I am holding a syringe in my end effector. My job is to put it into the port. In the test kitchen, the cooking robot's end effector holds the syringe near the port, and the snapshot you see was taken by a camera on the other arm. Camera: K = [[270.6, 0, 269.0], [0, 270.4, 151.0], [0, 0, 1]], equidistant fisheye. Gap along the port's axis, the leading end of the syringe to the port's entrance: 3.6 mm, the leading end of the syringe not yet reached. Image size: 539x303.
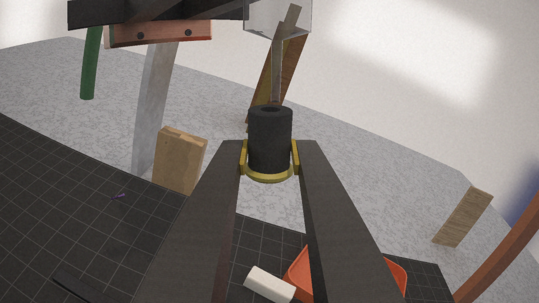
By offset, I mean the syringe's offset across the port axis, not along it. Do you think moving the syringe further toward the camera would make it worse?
Yes

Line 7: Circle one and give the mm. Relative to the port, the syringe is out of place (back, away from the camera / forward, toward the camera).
Forward, toward the camera, 4 mm

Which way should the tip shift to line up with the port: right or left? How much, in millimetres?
2 mm left
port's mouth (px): (270, 109)
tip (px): (275, 101)
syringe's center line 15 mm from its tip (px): (276, 54)
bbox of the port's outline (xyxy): [260, 106, 280, 112]
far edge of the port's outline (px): (270, 106)
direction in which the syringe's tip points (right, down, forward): [-0.02, 0.92, 0.40]
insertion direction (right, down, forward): [-0.02, 0.92, 0.40]
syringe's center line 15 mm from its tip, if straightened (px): (276, 54)
